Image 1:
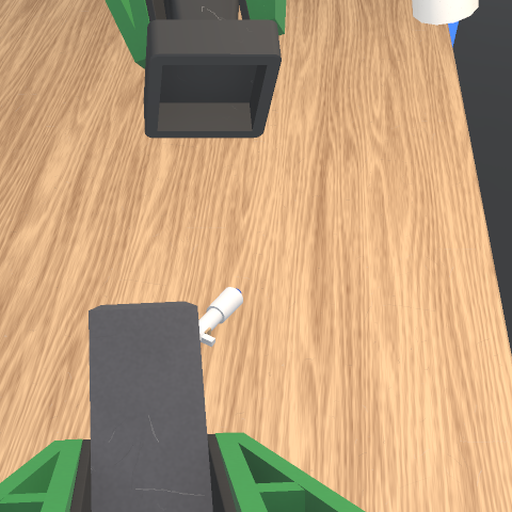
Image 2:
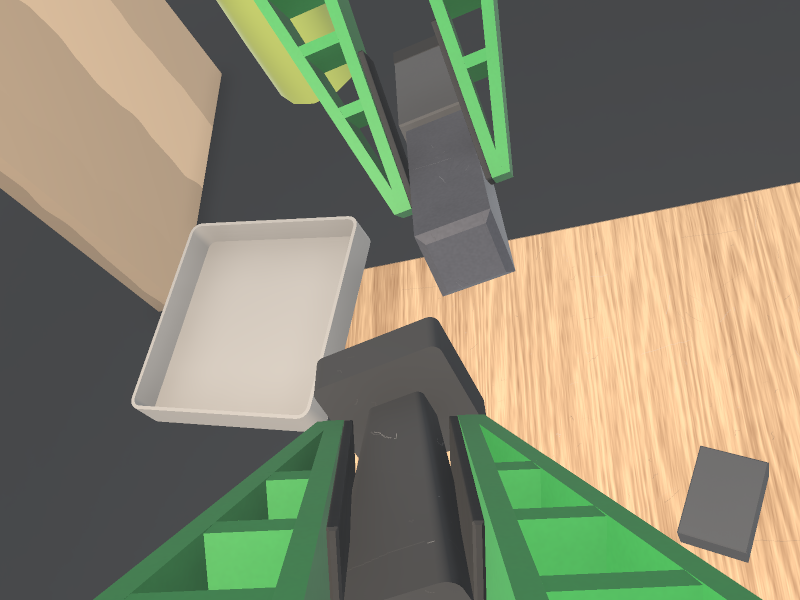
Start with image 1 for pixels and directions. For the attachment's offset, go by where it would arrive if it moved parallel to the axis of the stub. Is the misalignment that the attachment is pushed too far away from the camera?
No

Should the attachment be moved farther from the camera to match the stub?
Yes

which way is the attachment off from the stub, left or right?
right
